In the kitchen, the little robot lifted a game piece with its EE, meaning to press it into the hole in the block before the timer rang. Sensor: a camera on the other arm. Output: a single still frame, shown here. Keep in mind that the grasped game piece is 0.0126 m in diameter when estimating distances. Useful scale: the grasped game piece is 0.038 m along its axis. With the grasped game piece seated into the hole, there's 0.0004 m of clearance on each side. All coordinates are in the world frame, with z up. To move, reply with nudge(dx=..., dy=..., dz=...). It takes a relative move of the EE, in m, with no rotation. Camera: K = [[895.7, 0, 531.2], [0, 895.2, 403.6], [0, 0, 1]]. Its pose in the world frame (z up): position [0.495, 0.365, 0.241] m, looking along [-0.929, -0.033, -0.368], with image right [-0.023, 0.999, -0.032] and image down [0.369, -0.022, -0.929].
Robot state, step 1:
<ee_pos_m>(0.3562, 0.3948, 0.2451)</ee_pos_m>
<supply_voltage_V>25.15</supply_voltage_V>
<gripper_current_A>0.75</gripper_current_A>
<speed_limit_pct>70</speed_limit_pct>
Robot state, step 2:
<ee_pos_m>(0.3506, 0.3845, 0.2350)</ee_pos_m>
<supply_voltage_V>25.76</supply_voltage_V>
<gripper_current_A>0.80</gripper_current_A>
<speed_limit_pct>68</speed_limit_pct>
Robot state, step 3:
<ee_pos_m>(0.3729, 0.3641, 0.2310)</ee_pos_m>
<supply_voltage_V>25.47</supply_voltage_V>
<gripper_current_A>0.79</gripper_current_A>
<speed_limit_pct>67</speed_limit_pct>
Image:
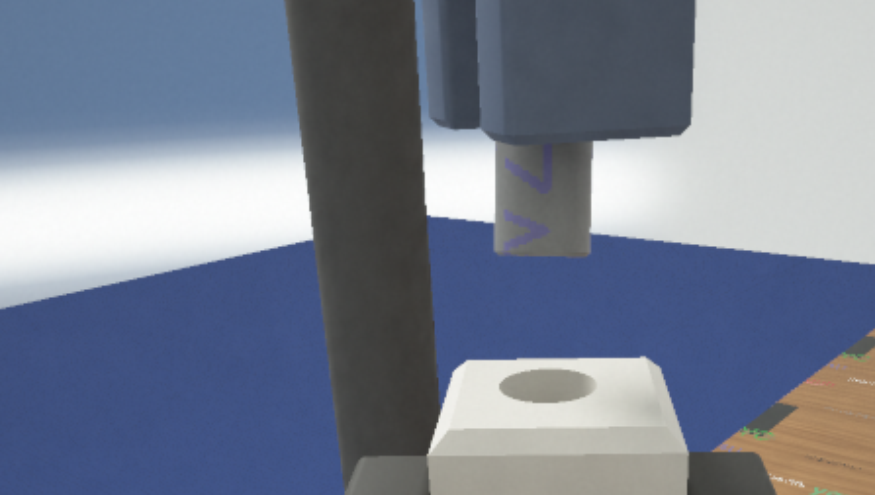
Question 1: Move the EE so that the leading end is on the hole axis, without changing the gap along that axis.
nudge(dx=0.0030, dy=0.0005, dz=0.0000)

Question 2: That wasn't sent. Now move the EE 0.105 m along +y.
nudge(dx=0.0000, dy=0.1050, dz=0.0000)
